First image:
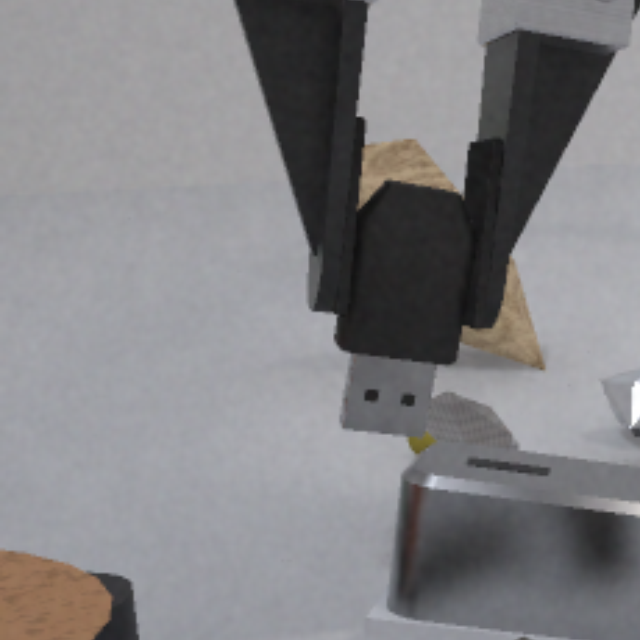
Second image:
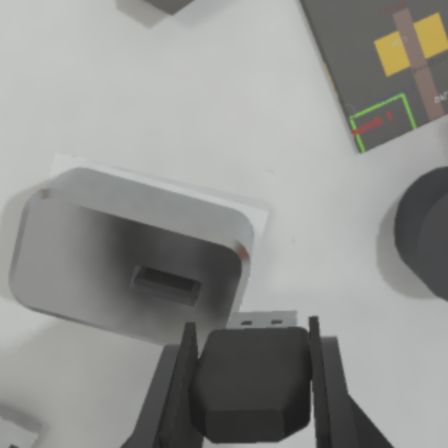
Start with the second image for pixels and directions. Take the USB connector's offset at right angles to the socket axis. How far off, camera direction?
1.8 mm too far from the camera.

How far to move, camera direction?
1.8 mm toward the camera.

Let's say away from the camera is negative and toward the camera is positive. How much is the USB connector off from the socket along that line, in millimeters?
-1.8 mm

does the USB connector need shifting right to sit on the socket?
no

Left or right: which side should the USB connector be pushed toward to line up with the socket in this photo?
left

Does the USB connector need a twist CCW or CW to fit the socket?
It needs a 20° twist CW.

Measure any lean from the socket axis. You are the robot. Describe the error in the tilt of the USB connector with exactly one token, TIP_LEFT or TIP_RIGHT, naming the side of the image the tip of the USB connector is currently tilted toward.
TIP_RIGHT

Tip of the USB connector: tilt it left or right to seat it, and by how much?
Left by 3°
